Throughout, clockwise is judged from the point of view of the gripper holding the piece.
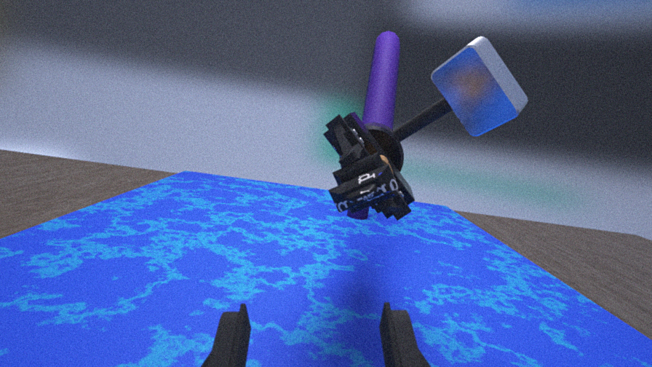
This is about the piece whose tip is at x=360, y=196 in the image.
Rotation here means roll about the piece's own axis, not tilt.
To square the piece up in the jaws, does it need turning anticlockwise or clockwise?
clockwise
